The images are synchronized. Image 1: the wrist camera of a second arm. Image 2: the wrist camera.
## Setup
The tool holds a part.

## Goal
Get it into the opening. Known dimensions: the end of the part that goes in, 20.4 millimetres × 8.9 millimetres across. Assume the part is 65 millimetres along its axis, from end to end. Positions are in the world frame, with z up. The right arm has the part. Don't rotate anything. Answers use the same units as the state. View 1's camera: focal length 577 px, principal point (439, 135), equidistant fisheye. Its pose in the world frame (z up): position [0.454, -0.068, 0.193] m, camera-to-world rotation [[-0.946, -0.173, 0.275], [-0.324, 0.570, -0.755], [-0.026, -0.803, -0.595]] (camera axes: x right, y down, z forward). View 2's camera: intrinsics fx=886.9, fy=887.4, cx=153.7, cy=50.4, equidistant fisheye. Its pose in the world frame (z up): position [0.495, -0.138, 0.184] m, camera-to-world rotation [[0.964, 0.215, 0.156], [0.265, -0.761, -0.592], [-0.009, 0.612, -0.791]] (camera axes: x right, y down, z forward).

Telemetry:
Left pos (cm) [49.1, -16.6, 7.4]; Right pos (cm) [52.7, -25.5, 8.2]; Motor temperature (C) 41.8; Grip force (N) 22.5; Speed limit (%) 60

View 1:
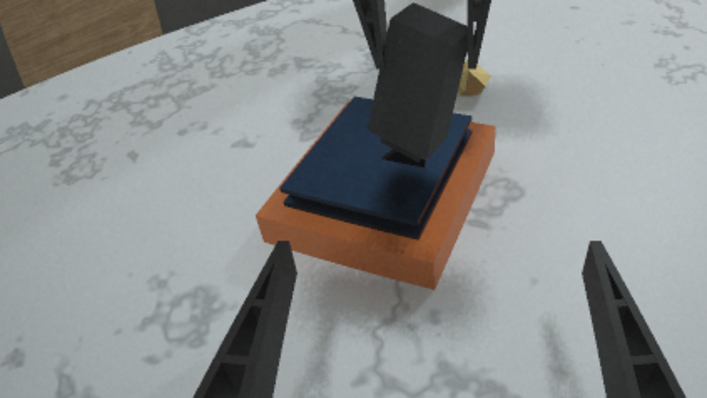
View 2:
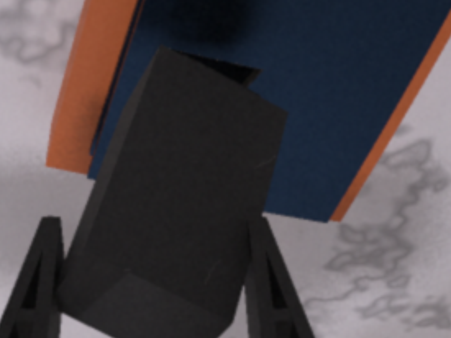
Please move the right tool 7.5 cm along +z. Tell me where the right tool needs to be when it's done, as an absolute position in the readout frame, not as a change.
[52.7, -25.5, 15.7]

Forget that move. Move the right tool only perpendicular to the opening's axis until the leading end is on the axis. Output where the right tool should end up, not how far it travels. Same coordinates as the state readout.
[52.8, -25.9, 8.2]

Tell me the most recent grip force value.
22.5 N
